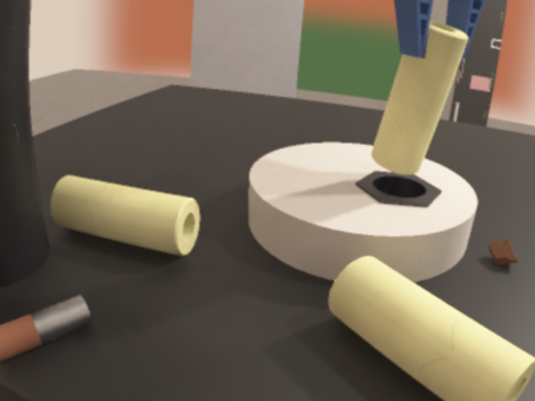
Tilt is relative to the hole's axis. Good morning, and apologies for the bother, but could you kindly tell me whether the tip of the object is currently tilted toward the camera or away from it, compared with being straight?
Away
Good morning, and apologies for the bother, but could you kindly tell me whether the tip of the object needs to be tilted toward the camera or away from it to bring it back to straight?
Toward
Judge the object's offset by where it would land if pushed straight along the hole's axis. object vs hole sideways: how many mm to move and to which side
5.2 mm, right
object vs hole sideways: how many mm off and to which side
5.2 mm, left
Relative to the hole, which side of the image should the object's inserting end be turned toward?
Right
